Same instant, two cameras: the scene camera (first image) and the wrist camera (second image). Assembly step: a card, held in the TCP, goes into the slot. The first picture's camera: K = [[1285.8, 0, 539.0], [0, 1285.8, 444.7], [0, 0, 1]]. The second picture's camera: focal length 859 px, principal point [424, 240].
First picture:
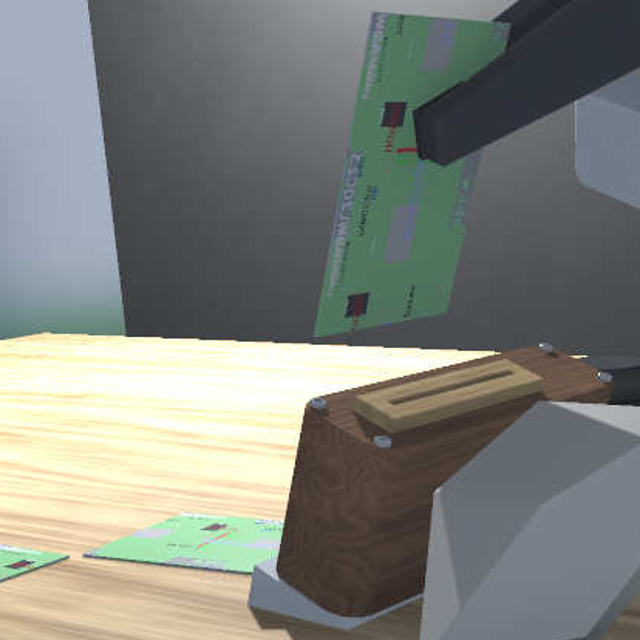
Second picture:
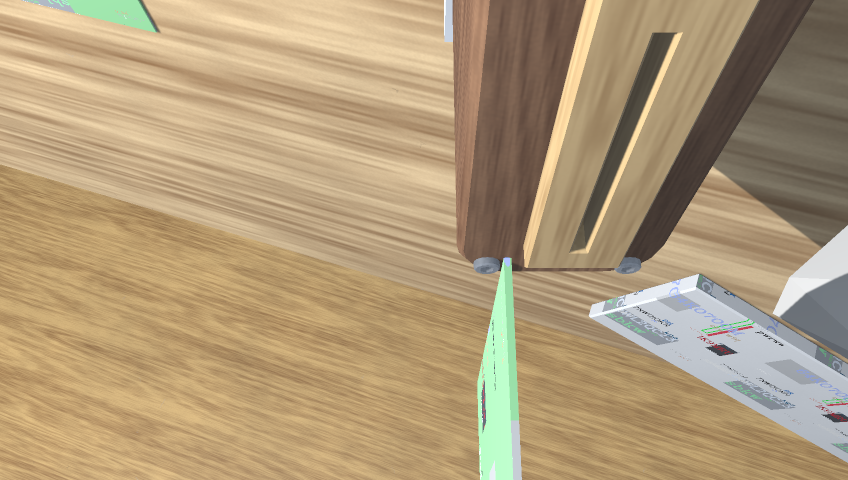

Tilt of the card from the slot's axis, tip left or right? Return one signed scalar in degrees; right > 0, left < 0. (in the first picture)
0.0
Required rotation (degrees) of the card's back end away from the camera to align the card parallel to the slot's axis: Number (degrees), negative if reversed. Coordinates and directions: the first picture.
0.0
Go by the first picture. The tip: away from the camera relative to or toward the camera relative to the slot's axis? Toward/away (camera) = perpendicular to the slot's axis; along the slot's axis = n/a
Toward
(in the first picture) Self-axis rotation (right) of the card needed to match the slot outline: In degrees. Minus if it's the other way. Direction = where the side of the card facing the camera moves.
0.0
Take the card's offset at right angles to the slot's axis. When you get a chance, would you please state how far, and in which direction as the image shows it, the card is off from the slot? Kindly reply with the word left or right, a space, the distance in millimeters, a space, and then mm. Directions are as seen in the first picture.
left 24 mm
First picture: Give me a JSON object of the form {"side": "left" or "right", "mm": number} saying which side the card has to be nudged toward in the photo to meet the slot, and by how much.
{"side": "right", "mm": 24}
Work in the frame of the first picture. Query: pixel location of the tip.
[383, 324]
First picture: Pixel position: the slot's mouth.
[454, 386]
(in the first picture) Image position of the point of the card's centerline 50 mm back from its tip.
[418, 153]
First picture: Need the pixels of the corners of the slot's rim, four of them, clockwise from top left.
[388, 401], [508, 370], [514, 373], [394, 404]
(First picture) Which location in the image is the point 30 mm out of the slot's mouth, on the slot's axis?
[476, 292]
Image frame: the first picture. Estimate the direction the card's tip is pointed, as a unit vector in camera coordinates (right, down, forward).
[-0.24, 0.88, 0.41]
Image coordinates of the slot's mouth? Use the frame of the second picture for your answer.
[613, 167]
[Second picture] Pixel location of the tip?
[490, 331]
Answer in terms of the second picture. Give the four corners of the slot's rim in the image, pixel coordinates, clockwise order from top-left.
[655, 34], [678, 34], [586, 252], [571, 252]
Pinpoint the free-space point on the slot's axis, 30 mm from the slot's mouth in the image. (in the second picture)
[636, 388]
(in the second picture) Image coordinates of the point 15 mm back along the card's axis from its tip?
[494, 434]
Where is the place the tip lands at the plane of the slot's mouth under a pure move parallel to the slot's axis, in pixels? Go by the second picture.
[487, 230]
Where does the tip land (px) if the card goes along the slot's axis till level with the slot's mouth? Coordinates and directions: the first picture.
[373, 376]
